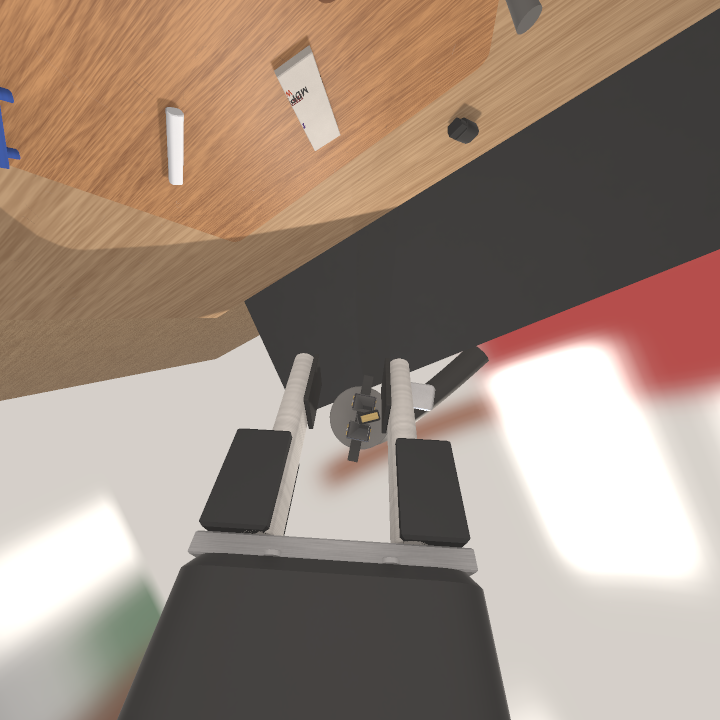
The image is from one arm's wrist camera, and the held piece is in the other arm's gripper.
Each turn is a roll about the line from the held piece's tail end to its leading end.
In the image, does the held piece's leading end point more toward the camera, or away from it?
toward

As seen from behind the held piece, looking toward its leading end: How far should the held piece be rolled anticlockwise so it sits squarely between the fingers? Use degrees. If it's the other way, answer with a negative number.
25.0

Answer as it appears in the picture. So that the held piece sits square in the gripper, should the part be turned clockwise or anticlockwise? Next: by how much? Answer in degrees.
25.0° clockwise
